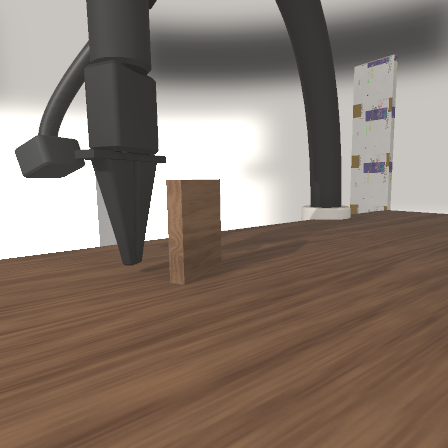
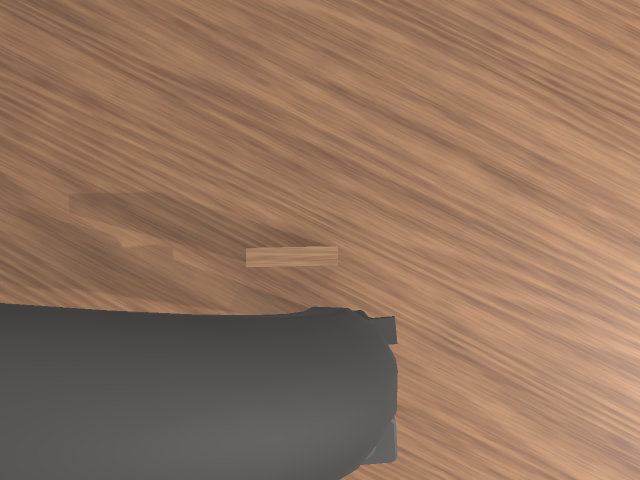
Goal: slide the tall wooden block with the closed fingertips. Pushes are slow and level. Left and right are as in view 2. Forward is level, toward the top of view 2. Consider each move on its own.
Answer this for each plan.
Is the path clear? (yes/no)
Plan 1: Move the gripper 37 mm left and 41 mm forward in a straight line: no
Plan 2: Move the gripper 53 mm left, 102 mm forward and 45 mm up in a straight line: no
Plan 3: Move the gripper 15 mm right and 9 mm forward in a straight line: yes
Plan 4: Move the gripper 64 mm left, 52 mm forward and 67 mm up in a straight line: no
